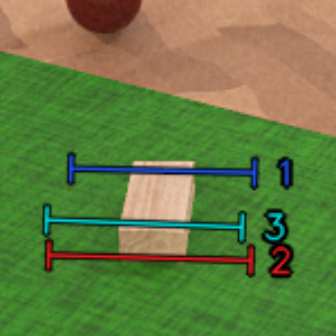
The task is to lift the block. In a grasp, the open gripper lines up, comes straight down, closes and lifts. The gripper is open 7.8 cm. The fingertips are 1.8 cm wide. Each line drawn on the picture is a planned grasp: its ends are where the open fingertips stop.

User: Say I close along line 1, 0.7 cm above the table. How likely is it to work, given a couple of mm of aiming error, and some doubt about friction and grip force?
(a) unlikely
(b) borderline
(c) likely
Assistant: c
